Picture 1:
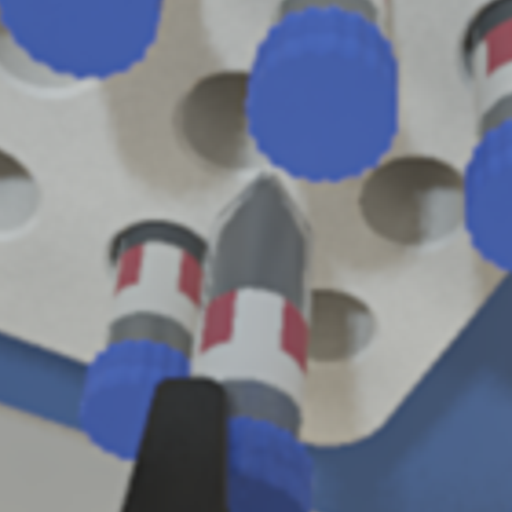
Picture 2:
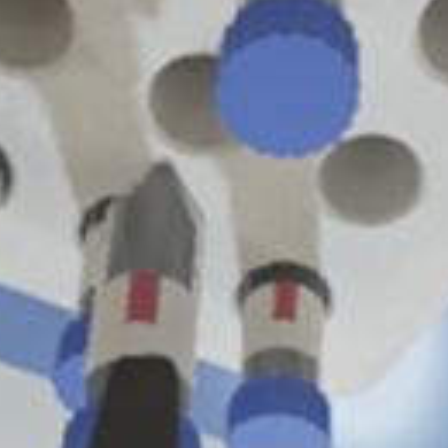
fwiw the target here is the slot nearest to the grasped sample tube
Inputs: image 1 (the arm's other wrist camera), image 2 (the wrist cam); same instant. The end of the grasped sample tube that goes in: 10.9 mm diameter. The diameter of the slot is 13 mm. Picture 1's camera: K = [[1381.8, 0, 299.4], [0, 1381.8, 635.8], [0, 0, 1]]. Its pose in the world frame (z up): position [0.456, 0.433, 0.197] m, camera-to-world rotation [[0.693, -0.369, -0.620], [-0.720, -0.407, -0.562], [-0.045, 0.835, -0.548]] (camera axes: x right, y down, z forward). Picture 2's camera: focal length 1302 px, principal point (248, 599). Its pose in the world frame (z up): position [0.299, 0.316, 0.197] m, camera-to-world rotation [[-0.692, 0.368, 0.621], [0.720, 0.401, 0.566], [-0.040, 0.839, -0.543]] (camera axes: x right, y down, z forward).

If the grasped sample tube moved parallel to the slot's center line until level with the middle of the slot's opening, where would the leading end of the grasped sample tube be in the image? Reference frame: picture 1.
(272, 122)
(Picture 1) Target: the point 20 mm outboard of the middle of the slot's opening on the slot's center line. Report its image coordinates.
(223, 249)
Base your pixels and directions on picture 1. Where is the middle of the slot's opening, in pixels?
(237, 126)
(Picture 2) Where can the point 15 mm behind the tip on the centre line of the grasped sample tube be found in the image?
(152, 258)
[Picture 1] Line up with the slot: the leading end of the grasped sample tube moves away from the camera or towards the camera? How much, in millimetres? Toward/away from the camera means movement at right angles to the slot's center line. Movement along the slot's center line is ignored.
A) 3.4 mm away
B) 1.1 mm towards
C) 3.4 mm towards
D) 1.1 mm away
D
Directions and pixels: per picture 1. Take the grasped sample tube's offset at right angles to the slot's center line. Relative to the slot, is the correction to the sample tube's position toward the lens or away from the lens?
Away from the lens
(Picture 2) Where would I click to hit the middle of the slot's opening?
(201, 106)
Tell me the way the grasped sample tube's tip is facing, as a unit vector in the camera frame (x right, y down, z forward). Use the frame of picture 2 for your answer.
[0.03, -0.84, 0.54]
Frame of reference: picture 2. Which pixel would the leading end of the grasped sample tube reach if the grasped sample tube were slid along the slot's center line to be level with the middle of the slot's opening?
(168, 110)
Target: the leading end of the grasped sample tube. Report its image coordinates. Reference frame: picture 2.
(162, 165)
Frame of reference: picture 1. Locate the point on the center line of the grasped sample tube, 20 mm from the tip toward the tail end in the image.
(255, 311)
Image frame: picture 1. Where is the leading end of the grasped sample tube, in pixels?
(267, 180)
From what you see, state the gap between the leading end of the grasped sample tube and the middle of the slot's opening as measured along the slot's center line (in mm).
9.8
